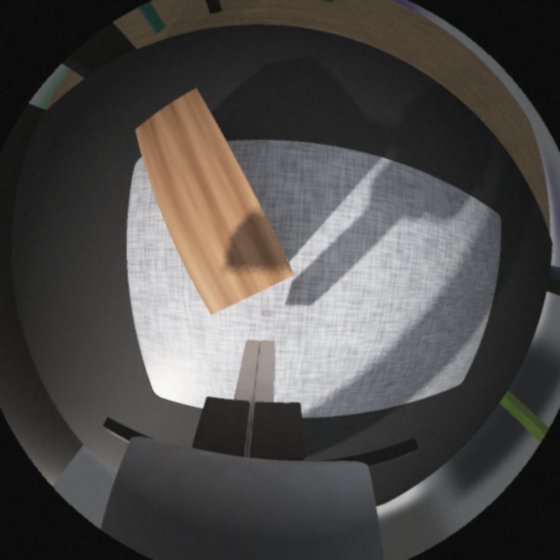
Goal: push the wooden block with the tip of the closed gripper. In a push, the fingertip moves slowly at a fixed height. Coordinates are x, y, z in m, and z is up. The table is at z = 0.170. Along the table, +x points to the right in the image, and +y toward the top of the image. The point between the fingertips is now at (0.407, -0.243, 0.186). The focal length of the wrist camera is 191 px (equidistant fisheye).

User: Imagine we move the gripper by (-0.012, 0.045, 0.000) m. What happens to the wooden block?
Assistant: It slides along with almost no turn.

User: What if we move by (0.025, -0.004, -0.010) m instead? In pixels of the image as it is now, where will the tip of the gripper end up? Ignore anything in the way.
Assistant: (301, 343)

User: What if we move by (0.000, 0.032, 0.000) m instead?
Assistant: (259, 293)

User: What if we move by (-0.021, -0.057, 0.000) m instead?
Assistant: (236, 408)
